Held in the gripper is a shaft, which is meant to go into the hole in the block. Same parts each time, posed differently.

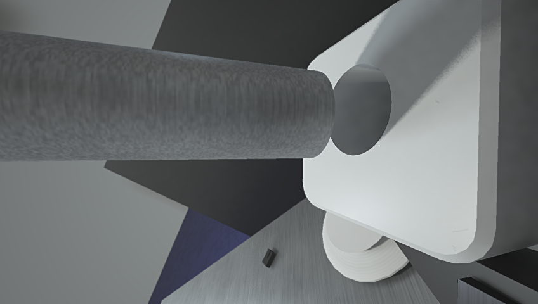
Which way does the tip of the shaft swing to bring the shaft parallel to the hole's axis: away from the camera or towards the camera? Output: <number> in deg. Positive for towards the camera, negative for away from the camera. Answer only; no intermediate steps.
-2
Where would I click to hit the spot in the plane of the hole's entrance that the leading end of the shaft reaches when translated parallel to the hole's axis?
x=352, y=118
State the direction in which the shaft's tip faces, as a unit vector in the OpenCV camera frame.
[0.95, 0.00, 0.32]
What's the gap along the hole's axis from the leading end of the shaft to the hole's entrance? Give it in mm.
12.7 mm

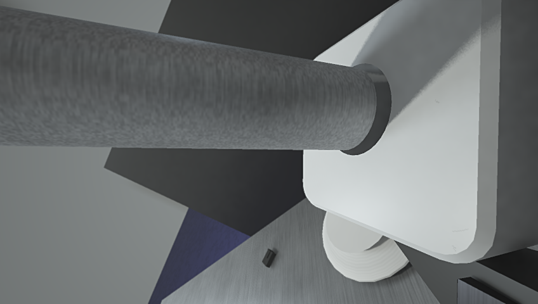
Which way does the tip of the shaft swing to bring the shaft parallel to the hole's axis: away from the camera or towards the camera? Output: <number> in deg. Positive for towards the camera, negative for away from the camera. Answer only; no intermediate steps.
0
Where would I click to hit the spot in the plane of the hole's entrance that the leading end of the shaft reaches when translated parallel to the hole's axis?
x=353, y=110
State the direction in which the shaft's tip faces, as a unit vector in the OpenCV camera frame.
[0.93, 0.01, 0.36]
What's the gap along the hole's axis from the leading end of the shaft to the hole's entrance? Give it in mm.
2.8 mm

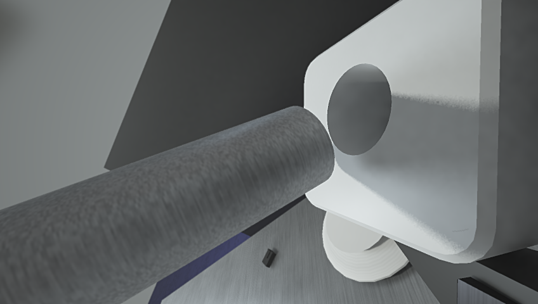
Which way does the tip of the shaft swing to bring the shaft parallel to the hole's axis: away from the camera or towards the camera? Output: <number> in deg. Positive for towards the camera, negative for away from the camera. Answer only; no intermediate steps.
11
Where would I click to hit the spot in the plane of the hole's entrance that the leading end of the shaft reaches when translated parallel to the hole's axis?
x=345, y=146
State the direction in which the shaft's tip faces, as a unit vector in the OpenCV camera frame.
[0.81, -0.37, 0.45]
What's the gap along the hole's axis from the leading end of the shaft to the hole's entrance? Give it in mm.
13.1 mm

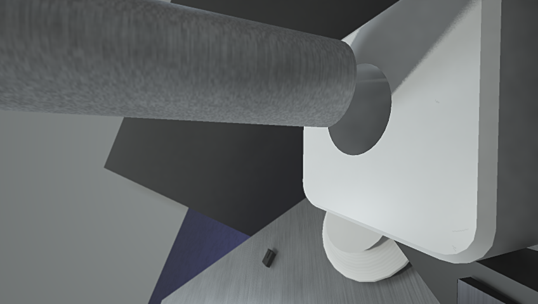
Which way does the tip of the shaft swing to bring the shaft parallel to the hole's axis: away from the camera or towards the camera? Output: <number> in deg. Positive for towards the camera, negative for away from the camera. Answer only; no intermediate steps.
0
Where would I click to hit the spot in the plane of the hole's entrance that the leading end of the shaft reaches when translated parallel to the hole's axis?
x=353, y=89
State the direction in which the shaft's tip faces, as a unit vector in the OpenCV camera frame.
[0.93, 0.00, 0.36]
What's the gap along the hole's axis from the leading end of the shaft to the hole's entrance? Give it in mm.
8.1 mm

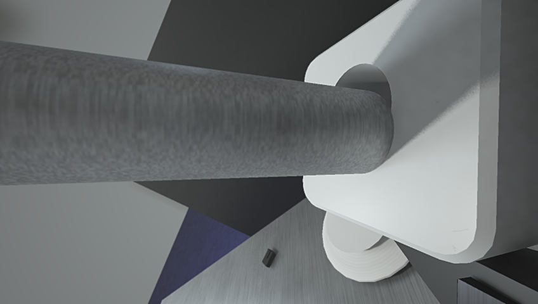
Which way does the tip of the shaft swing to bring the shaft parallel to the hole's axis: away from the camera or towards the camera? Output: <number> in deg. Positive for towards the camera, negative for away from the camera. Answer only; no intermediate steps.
0
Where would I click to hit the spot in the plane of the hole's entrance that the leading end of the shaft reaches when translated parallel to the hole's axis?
x=359, y=132
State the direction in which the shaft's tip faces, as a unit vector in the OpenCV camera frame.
[0.93, 0.01, 0.37]
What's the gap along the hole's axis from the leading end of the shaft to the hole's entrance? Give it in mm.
0.2 mm

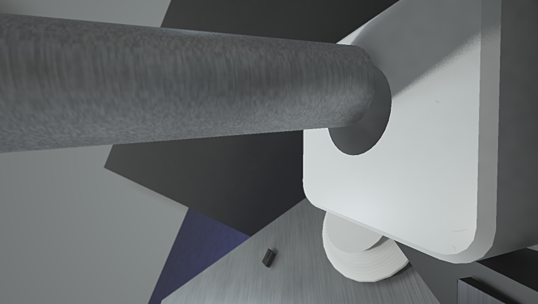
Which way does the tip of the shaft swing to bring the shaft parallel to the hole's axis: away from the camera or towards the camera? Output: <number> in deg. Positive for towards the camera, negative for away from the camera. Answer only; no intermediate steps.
3
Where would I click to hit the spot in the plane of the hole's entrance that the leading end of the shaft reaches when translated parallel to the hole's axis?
x=348, y=88
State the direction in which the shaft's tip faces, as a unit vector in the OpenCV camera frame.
[0.92, -0.11, 0.38]
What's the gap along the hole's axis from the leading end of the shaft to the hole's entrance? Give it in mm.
1.3 mm

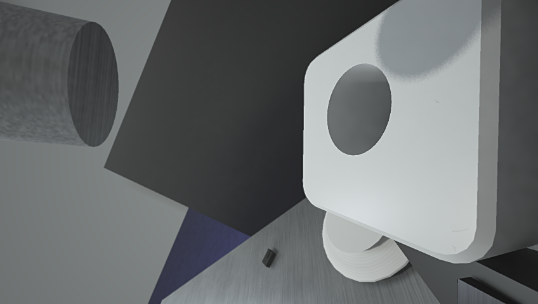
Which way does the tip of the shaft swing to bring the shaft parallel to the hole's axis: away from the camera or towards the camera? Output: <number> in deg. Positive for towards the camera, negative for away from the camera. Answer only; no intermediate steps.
-4
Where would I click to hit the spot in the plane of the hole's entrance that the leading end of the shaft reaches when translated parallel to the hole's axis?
x=353, y=110
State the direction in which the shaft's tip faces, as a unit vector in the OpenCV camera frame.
[0.95, 0.08, 0.31]
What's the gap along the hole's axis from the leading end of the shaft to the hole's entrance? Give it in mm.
55.0 mm

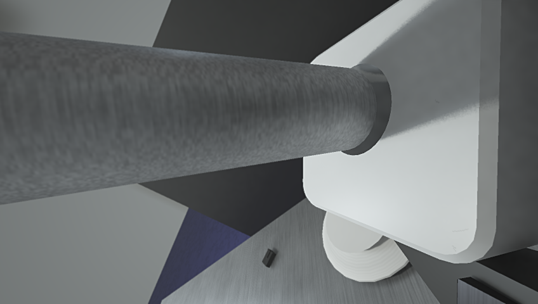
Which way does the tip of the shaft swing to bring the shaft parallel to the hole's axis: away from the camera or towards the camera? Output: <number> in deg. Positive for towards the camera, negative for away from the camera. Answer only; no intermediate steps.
11
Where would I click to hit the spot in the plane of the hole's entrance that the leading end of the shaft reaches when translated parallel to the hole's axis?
x=352, y=111
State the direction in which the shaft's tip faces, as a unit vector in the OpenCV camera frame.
[0.86, -0.12, 0.50]
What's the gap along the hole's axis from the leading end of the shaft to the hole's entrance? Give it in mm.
3.9 mm
